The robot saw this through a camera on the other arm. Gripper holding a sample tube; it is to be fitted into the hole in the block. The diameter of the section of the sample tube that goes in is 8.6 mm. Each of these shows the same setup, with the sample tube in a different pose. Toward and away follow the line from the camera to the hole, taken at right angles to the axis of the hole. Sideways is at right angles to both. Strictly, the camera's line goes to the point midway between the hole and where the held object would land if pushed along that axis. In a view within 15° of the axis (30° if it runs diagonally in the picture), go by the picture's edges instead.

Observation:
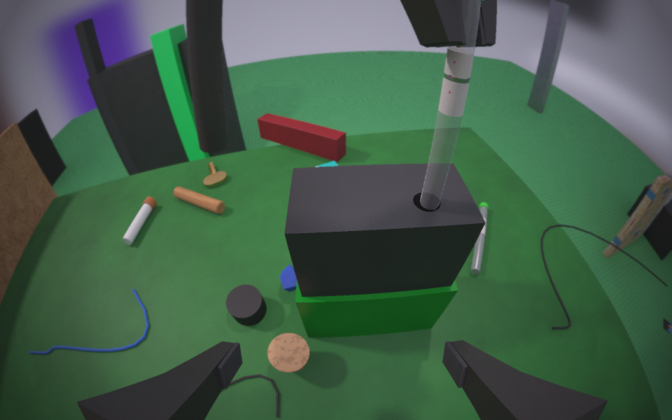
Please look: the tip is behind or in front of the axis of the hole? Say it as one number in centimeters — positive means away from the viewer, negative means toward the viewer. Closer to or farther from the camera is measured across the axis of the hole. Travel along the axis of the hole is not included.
-0.1
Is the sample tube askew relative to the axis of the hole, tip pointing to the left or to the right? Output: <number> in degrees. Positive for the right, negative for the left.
0
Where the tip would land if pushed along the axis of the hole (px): [429, 203]

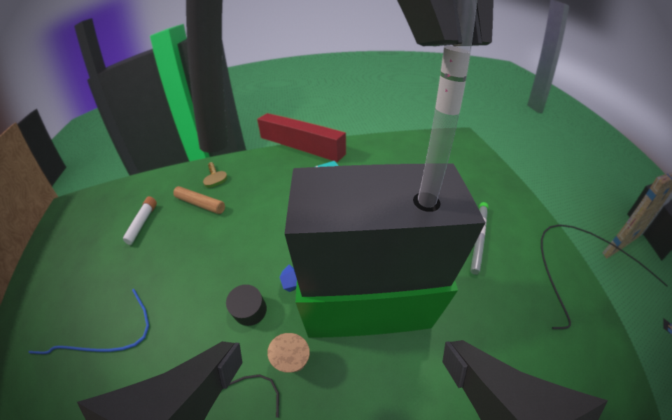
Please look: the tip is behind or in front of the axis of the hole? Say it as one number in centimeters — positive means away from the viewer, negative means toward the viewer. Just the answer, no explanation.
0.0
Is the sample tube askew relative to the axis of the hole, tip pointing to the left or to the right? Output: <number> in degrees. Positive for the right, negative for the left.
0
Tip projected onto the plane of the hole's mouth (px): [426, 201]

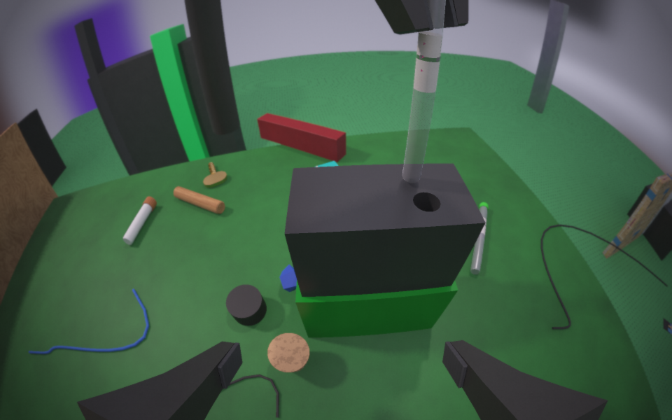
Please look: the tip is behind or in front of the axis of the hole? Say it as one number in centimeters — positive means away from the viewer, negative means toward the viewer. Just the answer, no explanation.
1.1
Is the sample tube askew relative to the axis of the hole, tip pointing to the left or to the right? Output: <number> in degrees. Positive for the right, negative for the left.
0
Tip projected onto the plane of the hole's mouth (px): [410, 181]

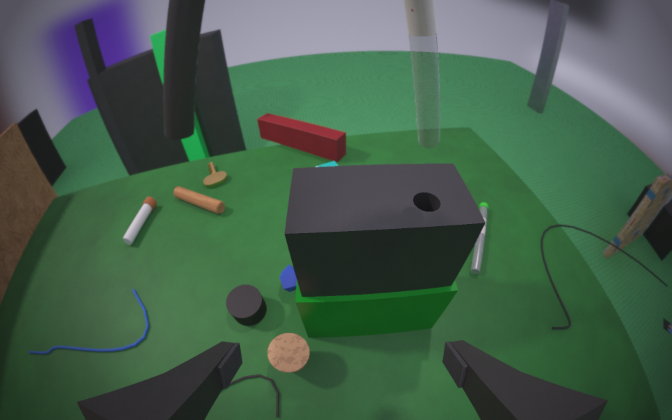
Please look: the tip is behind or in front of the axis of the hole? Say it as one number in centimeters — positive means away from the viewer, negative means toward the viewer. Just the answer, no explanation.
0.4
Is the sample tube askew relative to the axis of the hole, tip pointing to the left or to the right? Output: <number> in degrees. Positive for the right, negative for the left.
9
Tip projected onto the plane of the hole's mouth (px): [418, 194]

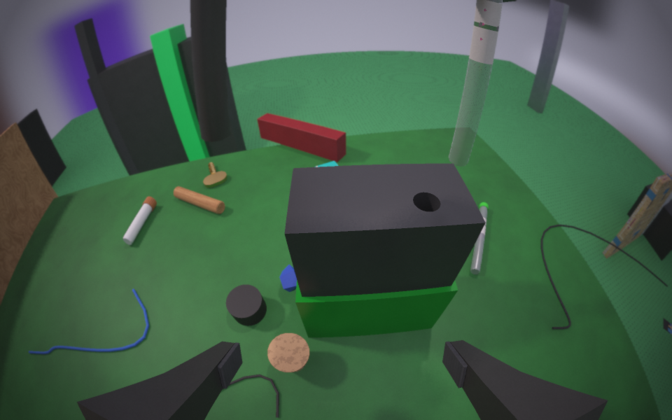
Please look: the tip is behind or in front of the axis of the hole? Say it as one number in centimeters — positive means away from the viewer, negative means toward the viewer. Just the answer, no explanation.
1.0
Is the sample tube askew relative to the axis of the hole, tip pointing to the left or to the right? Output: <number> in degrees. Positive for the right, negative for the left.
0
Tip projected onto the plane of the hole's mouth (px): [448, 193]

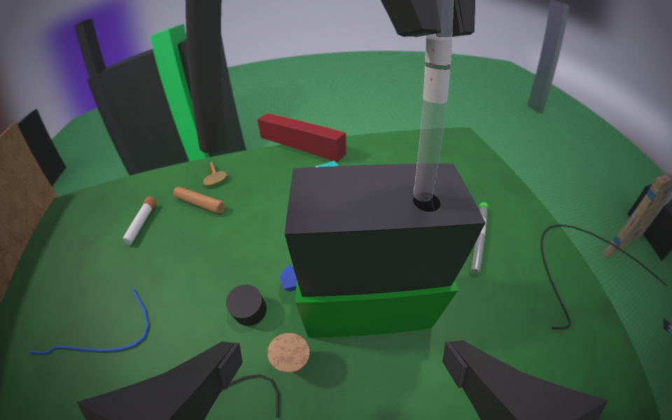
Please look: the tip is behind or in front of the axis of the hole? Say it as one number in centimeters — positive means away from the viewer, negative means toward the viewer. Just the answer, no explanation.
0.0
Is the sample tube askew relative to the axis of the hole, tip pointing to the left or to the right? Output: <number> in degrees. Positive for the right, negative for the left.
3
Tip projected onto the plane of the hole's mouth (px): [421, 199]

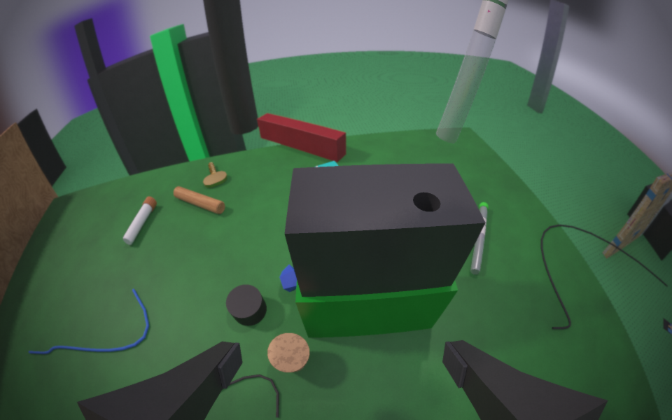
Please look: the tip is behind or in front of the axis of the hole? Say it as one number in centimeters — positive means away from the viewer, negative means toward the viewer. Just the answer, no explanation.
0.6
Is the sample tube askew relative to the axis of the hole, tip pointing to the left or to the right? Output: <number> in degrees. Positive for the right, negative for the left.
-10
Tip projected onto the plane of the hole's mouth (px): [432, 194]
